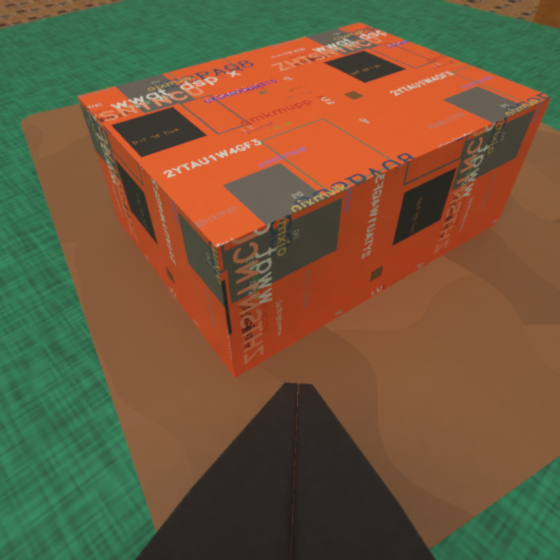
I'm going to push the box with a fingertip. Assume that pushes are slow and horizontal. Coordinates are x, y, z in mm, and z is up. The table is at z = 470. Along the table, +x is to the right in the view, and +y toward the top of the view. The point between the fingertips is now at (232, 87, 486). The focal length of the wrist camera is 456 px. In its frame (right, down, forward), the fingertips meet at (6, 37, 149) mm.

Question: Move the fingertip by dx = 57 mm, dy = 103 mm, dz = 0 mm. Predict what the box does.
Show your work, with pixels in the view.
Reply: The push goes from (298, 391) to (410, 202).
In the view, it goes mostly up.
The center of mass is at (309, 166). Projected to the push's height, it's at (307, 196).
The push's line passes right of the center of mass.
Pushing up, right of the center of mass, turns it counterclockwise.
Answer: It slides, and turns counterclockwise by about 15° (seen from above).
